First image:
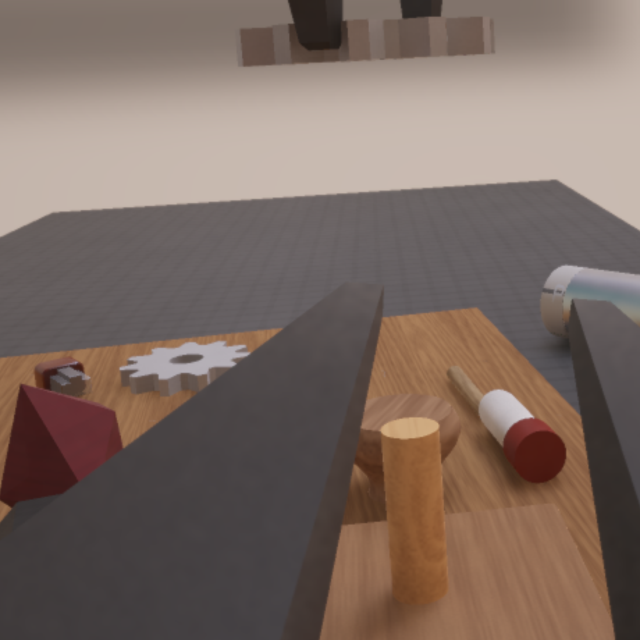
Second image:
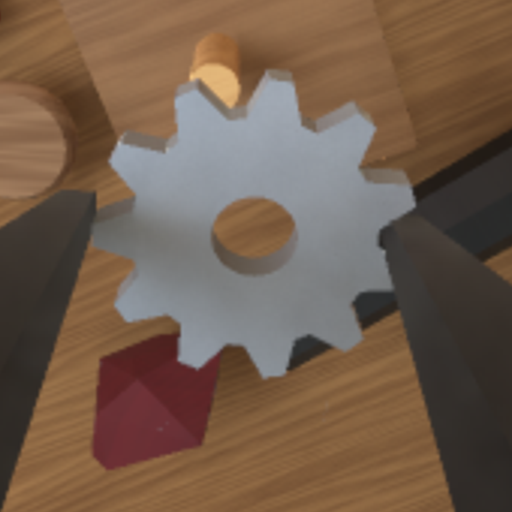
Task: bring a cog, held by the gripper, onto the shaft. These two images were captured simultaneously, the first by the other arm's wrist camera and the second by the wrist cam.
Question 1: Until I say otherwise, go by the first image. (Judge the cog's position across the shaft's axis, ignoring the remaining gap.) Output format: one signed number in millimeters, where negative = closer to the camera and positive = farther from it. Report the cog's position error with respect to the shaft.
-9
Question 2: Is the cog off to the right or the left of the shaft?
It's off to the left.
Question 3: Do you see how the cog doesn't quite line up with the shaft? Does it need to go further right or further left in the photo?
It needs to go further right.
